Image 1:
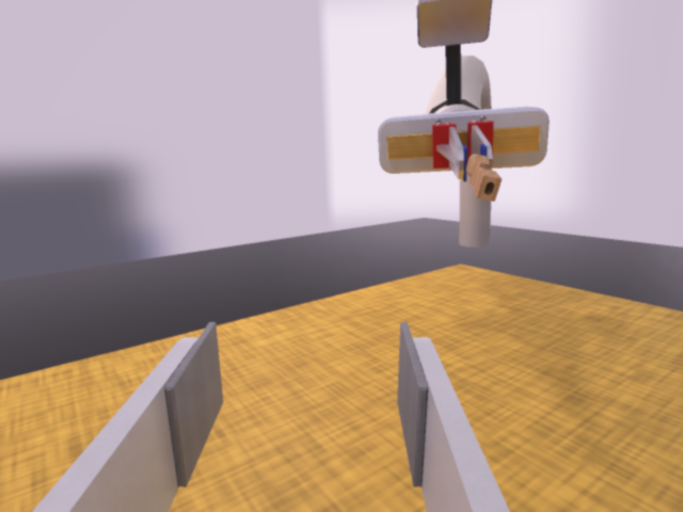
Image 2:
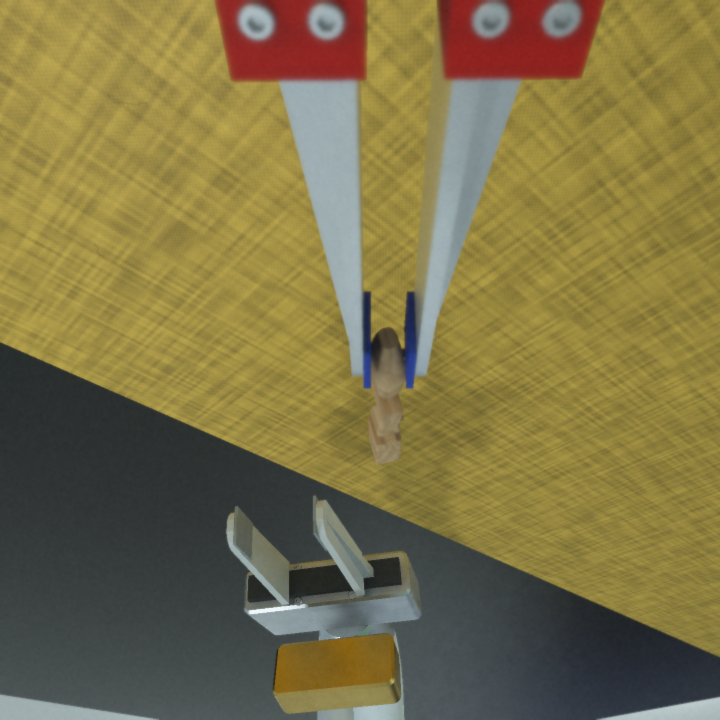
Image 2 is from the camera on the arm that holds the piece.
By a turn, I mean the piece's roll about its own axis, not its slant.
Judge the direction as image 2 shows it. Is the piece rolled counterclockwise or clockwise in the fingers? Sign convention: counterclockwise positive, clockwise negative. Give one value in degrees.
15
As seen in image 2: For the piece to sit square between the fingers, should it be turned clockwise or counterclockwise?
clockwise
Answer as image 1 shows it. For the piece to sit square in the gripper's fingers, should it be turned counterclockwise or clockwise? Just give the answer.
counterclockwise
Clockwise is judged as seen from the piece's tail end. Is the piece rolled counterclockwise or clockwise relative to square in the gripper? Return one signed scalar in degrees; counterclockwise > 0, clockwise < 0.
15
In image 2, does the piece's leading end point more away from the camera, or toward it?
away
